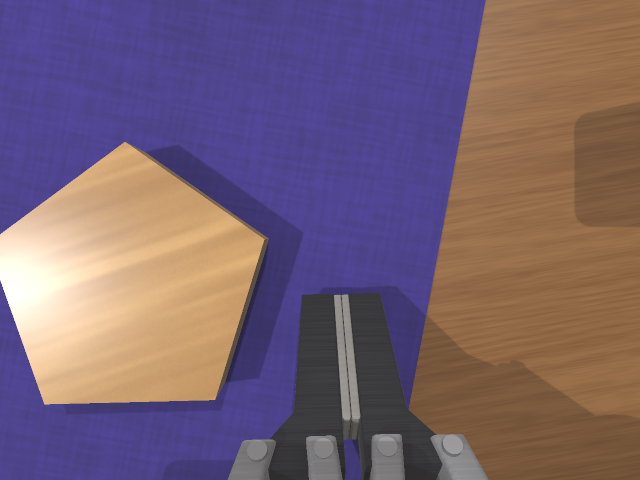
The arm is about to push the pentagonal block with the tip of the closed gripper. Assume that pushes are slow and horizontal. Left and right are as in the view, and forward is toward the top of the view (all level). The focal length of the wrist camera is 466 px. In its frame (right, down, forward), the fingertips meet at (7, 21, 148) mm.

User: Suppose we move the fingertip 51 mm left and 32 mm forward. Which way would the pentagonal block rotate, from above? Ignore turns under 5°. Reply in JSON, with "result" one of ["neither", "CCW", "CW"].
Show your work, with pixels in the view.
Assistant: The push goes from (340, 306) to (179, 205).
In the view, it goes mostly left.
The center of mass is at (138, 283).
The push's line passes above the center of mass.
Pushing left, above the center of mass, turns it counterclockwise.
Answer: {"result": "CCW"}
